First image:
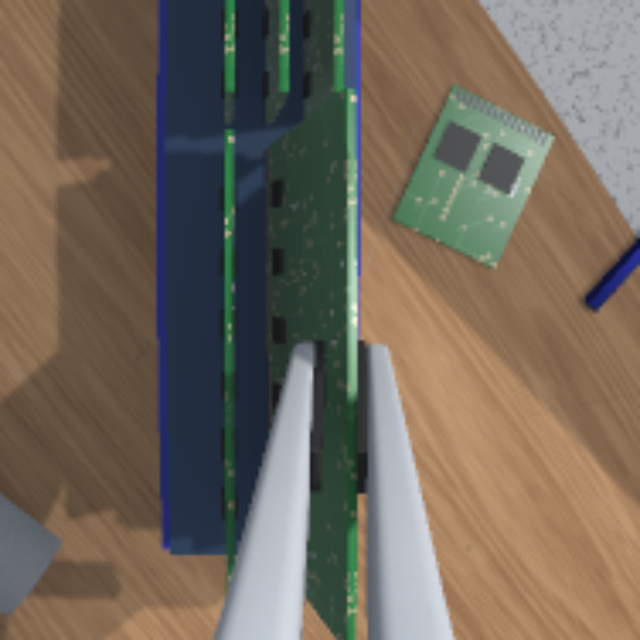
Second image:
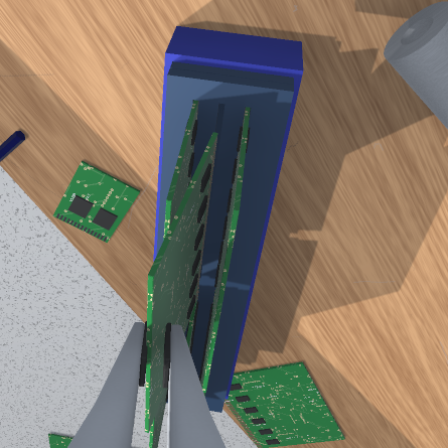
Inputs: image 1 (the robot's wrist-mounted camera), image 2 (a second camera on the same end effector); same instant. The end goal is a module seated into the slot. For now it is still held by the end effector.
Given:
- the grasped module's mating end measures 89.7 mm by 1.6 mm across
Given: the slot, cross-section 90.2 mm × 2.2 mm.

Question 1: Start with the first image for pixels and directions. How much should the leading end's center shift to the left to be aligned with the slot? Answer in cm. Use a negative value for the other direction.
0.00
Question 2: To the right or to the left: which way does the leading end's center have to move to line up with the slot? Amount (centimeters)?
0.00 cm
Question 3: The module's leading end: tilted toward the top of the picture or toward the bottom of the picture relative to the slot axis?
down
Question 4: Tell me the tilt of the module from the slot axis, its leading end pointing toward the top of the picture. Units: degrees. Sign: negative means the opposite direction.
-5
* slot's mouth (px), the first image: (268, 341)
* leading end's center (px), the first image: (271, 350)
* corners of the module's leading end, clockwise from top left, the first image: (266, 157), (273, 157), (276, 538), (269, 539)
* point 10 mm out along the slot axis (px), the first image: (270, 347)
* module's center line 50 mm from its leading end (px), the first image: (328, 370)
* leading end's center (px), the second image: (204, 226)
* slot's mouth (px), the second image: (208, 202)
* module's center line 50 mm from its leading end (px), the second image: (163, 329)
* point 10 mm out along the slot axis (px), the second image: (206, 217)
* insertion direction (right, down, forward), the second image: [0.15, -0.63, 0.76]
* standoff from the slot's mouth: 1.56 cm
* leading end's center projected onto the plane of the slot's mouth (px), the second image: (208, 202)
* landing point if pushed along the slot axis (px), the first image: (268, 341)
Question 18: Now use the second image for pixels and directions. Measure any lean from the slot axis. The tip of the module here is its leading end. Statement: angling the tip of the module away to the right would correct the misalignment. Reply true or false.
false
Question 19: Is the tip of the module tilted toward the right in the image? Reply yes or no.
yes
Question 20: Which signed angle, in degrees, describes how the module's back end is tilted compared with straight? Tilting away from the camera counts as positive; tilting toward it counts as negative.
+5°
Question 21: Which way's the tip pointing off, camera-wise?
Toward the camera.
